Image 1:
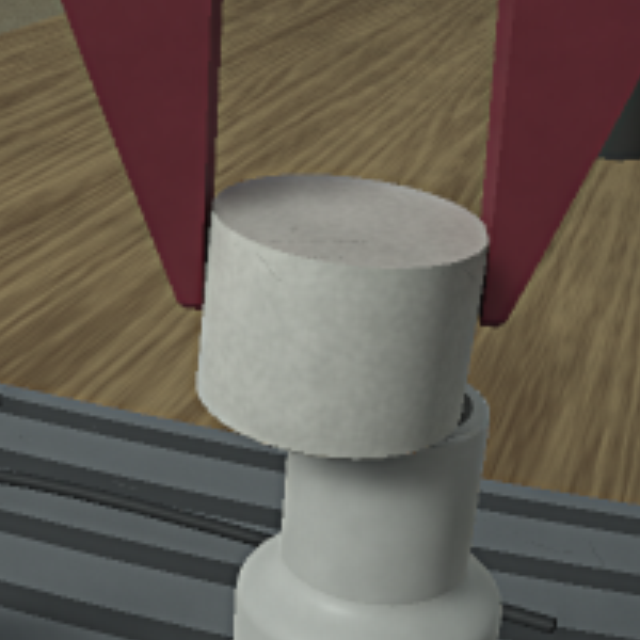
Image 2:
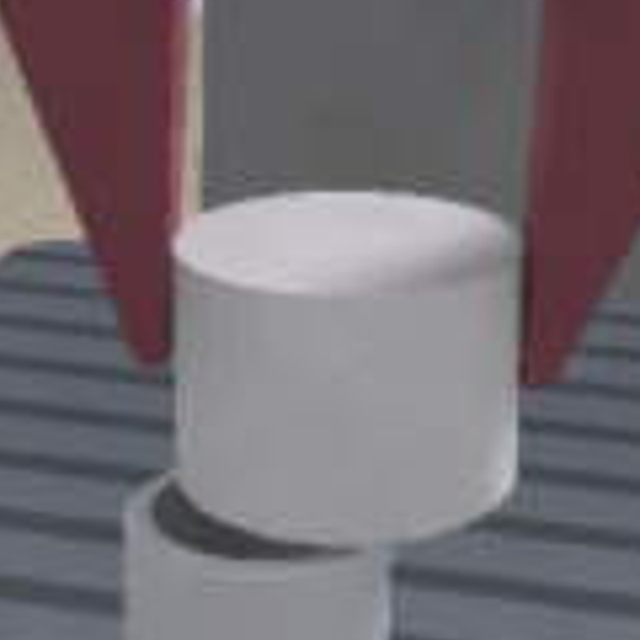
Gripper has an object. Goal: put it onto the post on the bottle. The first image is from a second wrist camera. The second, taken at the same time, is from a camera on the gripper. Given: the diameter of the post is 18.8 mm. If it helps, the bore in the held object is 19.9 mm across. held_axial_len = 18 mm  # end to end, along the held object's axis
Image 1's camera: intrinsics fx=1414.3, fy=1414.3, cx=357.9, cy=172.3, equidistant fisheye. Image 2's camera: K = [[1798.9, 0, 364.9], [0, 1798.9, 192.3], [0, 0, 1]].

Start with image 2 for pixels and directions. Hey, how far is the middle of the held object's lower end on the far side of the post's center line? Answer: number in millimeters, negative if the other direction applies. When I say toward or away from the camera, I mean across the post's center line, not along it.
3.7
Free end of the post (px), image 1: (392, 398)
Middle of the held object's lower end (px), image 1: (329, 397)
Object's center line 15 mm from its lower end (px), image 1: (348, 244)
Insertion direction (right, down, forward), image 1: [-0.09, 0.96, 0.28]
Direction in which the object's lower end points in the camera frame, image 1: [-0.12, 0.95, 0.28]
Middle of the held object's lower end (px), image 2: (346, 470)
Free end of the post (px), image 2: (259, 509)
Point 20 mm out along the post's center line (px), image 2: (265, 238)
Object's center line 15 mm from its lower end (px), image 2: (347, 273)
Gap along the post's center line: 1.4 mm
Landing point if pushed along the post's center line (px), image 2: (345, 488)
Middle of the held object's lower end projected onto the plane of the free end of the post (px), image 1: (327, 411)

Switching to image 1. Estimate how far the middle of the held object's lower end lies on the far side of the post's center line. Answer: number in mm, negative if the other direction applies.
-4.1

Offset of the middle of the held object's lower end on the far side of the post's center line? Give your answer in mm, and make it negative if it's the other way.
-4.1
